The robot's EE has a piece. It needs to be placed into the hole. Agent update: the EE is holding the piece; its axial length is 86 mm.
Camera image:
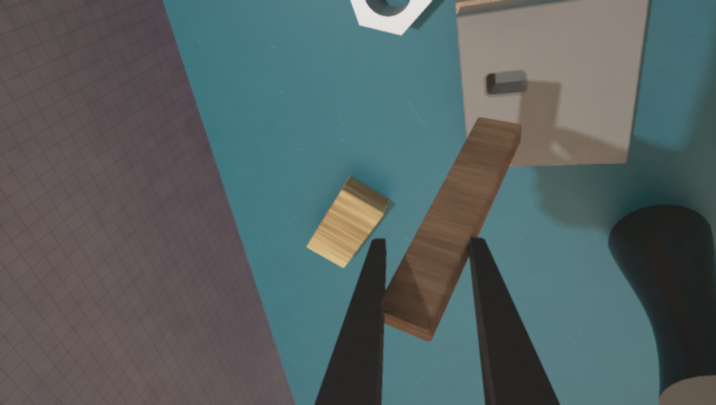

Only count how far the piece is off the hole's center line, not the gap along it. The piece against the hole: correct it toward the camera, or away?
away
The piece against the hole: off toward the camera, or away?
toward the camera
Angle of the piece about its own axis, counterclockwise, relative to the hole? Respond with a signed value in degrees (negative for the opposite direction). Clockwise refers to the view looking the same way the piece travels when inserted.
-6
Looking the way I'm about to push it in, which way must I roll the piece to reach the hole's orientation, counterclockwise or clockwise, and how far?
Counterclockwise, 6°.
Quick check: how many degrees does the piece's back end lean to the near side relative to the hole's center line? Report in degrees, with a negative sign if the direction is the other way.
-16
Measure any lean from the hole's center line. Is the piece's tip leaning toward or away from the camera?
It's leaning toward the camera.
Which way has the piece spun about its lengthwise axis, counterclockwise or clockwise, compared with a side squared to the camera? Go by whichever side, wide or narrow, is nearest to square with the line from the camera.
Counterclockwise
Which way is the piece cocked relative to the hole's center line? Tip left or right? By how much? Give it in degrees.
15° right
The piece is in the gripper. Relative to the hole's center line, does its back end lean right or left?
Left
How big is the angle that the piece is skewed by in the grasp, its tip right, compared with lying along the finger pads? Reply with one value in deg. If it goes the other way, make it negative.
25
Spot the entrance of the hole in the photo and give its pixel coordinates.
(505, 83)
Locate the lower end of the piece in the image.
(499, 128)
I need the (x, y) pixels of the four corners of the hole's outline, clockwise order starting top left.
(485, 74), (525, 70), (525, 92), (486, 95)
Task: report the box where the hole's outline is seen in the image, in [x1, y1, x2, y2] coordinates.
[485, 70, 525, 95]
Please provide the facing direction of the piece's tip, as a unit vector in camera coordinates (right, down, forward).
[0.47, -0.73, 0.49]
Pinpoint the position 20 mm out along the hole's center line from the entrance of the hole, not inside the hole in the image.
(504, 100)
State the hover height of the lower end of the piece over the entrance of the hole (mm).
65.5
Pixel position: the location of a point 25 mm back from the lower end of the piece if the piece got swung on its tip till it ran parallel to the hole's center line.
(496, 163)
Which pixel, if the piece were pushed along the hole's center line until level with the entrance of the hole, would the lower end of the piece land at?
(504, 66)
